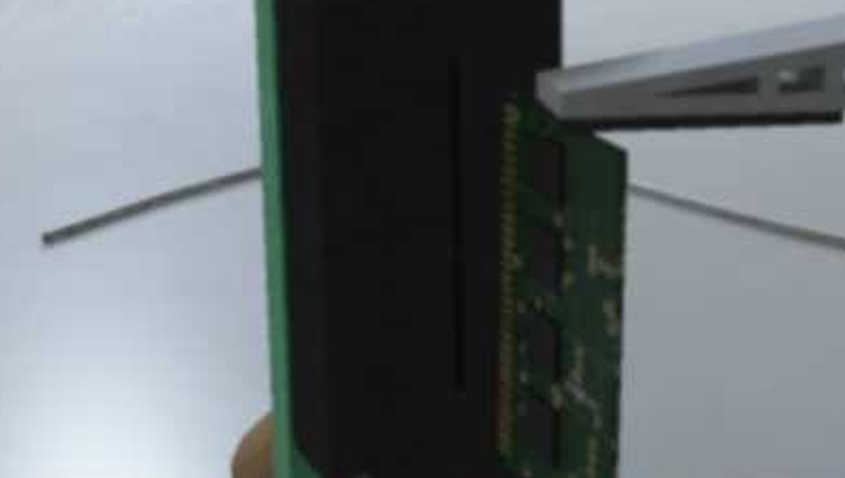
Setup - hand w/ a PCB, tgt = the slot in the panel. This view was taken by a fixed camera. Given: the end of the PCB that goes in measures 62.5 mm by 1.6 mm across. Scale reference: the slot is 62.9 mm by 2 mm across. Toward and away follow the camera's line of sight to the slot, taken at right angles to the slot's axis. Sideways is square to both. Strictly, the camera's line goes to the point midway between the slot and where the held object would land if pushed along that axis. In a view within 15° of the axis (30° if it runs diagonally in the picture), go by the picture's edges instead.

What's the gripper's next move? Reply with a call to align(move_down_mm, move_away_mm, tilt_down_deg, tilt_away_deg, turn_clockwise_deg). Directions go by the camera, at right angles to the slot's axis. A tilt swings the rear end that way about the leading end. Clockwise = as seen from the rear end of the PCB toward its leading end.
align(-2.8, 4.0, -2, 2, -2)
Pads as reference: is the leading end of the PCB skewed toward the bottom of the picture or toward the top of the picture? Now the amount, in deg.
1° up
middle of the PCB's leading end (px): (505, 279)
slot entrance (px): (457, 228)
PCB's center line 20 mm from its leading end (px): (567, 325)
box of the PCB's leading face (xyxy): [498, 100, 513, 451]
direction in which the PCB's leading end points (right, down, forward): [-0.23, -0.17, 0.96]
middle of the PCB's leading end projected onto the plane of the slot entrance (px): (432, 231)
